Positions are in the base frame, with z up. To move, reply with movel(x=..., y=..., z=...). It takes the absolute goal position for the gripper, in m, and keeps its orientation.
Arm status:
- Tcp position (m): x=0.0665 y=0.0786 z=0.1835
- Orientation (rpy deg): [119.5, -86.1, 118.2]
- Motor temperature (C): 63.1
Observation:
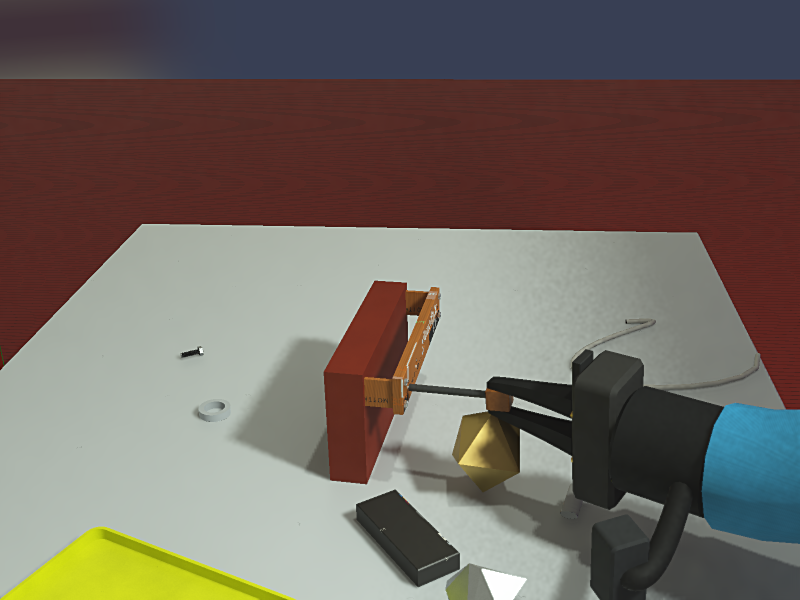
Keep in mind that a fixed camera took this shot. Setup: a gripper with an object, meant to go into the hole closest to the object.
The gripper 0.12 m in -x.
movel(x=-0.0535, y=0.0786, z=0.1835)
